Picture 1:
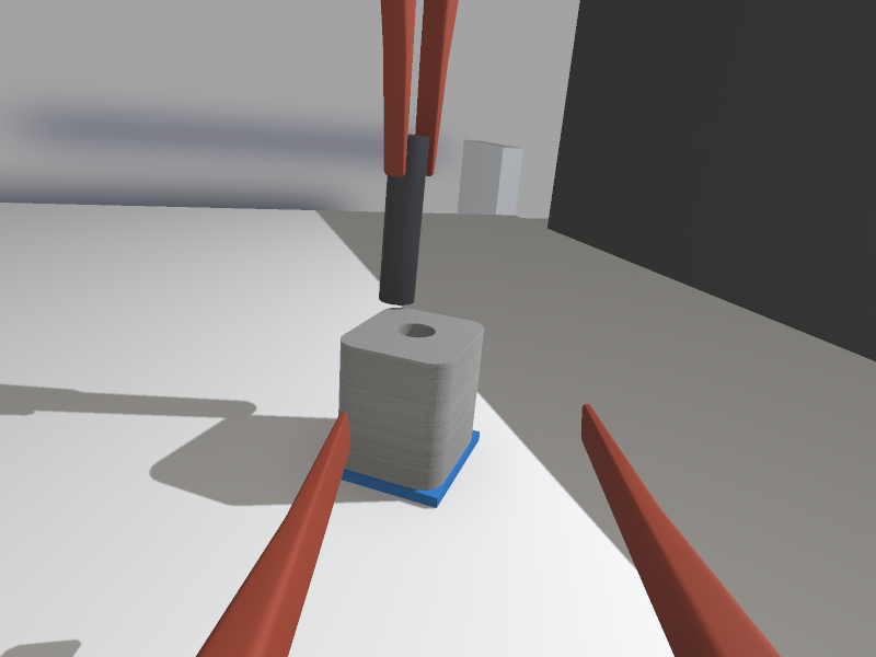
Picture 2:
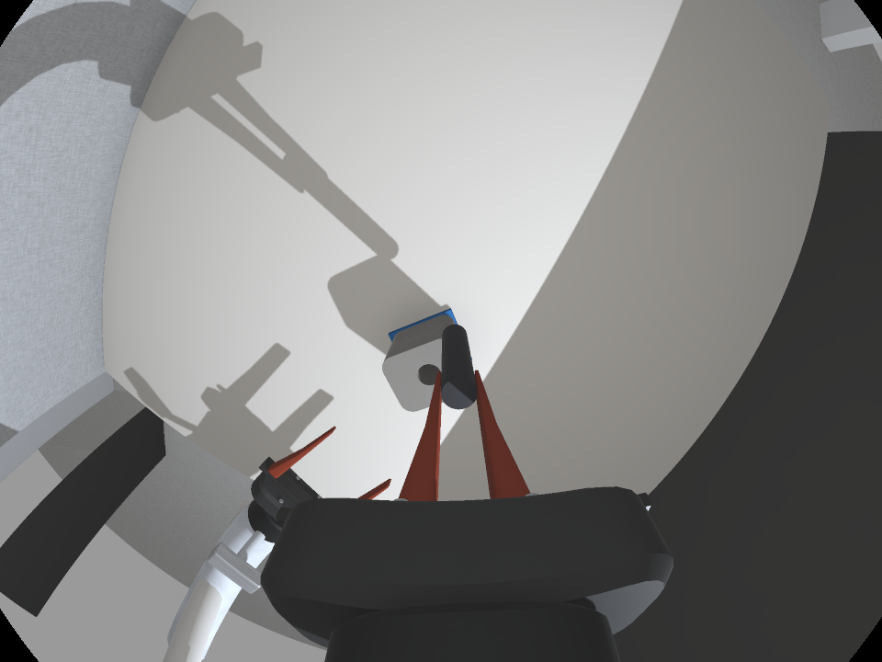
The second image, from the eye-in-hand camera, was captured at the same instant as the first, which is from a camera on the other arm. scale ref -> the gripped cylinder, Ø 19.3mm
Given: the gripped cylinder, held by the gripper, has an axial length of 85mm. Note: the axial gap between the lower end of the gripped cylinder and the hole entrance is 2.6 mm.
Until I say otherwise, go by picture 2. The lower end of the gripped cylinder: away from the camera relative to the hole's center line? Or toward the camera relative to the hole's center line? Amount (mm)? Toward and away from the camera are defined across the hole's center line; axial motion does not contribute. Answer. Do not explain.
Toward, 35.7 mm
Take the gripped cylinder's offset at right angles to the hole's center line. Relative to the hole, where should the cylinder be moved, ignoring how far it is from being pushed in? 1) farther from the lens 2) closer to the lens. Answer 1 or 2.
1
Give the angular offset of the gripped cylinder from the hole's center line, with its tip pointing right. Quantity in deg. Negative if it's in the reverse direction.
-1
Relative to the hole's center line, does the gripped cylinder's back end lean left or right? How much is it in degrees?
Right, 1°
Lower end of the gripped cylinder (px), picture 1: (396, 299)
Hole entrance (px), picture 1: (415, 330)
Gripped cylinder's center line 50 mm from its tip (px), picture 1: (403, 206)
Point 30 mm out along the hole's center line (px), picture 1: (420, 270)
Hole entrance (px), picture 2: (429, 374)
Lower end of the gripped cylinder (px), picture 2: (454, 336)
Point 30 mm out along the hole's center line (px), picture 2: (427, 393)
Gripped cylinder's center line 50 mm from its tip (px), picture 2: (456, 365)
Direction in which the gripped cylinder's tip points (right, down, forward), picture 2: [0.00, -0.34, 0.94]
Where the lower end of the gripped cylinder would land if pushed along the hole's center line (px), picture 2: (454, 334)
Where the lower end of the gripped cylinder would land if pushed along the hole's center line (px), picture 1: (396, 304)
